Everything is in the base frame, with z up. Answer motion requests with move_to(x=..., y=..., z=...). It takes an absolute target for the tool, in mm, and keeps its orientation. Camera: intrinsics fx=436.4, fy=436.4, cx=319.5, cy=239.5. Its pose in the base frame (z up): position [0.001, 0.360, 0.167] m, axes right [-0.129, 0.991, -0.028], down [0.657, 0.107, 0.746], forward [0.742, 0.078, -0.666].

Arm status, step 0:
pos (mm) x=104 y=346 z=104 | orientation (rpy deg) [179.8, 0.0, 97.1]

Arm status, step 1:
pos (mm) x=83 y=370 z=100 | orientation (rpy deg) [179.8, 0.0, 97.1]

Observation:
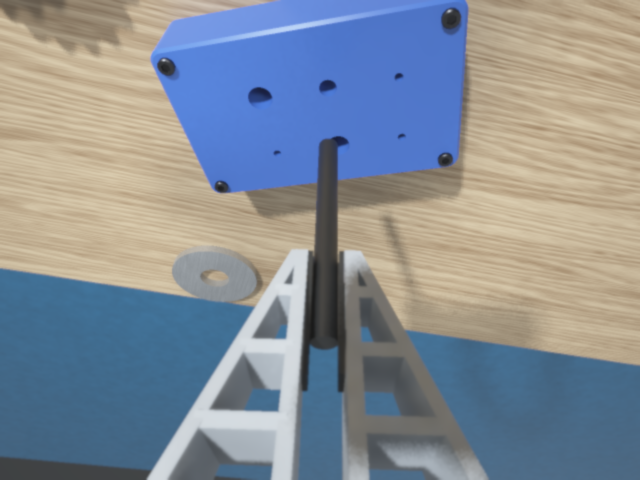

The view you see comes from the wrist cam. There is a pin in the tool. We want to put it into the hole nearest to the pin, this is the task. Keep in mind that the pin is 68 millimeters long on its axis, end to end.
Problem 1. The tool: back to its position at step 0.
move_to(x=104, y=346, z=104)
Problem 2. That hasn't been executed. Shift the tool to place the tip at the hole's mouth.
move_to(x=79, y=369, z=71)
